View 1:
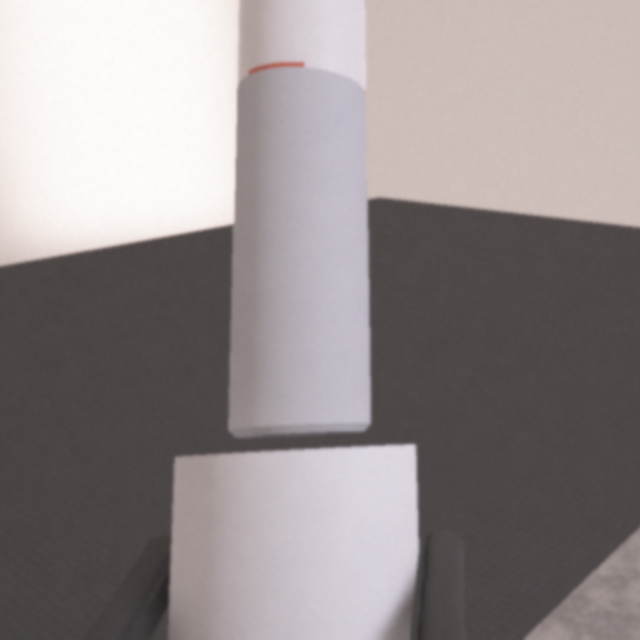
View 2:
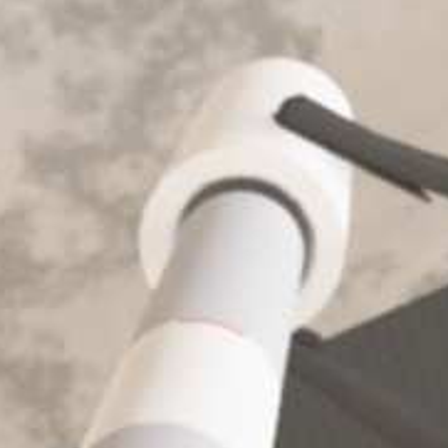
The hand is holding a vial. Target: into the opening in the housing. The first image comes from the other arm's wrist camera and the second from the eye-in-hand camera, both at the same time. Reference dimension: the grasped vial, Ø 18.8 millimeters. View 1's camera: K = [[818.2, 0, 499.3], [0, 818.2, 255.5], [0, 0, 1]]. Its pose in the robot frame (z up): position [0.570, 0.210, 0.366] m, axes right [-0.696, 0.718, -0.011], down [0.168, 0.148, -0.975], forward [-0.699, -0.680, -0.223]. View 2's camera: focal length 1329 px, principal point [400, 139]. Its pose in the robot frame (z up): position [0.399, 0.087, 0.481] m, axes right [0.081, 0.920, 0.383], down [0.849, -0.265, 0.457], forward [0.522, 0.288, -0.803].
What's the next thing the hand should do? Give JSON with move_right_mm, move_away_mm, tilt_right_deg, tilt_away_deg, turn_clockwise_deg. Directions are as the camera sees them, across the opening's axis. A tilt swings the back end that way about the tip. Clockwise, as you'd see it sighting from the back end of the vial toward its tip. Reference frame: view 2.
{"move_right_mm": 0.0, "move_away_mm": 0.2, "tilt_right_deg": 0, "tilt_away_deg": 0, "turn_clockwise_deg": 0}

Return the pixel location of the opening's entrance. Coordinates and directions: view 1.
[299, 451]

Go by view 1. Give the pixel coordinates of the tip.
[301, 434]

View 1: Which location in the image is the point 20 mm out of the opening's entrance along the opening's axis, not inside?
[299, 305]

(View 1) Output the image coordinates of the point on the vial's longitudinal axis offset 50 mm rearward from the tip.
[302, 93]

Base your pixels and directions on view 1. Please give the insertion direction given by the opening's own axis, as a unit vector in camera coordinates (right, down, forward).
[0.05, 0.97, -0.23]

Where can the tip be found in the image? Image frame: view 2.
[241, 249]

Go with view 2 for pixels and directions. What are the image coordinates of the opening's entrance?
[242, 246]

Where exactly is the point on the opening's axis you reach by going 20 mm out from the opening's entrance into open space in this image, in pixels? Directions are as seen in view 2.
[227, 294]

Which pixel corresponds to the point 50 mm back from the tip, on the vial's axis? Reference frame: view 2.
[195, 397]

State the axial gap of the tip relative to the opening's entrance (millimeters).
2.2 mm

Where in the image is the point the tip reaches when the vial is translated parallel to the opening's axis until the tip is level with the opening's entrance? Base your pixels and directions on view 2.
[243, 244]

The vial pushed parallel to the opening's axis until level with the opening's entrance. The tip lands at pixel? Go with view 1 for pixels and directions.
[300, 451]
